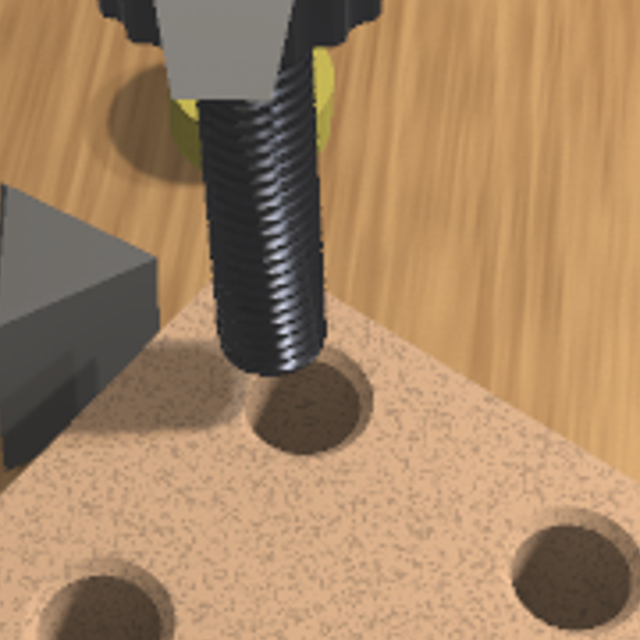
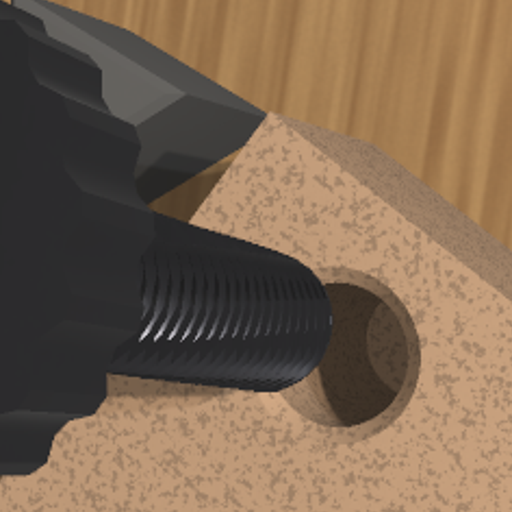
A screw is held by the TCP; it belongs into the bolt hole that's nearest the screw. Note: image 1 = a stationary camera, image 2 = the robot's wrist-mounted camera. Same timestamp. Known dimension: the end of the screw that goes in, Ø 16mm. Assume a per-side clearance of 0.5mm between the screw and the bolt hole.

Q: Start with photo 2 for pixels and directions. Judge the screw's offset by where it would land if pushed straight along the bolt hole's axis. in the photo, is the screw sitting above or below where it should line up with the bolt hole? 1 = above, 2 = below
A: 1

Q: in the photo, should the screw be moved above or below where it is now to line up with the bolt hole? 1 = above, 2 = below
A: 2

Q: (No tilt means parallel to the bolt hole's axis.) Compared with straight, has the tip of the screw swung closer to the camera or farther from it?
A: closer

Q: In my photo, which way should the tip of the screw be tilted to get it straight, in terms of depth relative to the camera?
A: Away from the camera

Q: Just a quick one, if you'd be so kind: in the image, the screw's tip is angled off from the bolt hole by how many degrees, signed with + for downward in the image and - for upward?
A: +6°

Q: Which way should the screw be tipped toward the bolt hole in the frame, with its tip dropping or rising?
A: rising

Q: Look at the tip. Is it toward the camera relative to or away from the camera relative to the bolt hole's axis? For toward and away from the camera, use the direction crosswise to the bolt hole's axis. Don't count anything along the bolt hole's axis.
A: away

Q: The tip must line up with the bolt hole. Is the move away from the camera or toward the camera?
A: toward
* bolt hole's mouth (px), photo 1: [303, 398]
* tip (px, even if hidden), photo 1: [272, 338]
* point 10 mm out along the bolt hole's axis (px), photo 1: [305, 359]
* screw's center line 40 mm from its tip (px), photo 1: [258, 137]
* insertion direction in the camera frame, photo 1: [-0.04, 0.59, 0.81]
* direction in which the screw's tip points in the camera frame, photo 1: [0.04, 0.67, 0.74]
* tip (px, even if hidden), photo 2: [270, 322]
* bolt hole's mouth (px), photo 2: [332, 355]
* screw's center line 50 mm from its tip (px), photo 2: [51, 275]
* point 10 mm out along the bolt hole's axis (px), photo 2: [308, 359]
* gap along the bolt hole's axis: 9.7 mm
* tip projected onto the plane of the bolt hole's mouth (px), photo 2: [295, 320]
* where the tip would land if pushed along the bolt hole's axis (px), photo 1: [270, 376]
